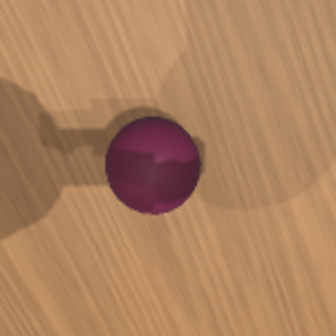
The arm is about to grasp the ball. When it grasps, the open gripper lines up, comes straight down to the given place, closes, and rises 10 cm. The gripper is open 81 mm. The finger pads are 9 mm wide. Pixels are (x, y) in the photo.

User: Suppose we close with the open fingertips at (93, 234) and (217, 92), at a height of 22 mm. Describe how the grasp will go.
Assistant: It's held firmly, and lifts cleanly.
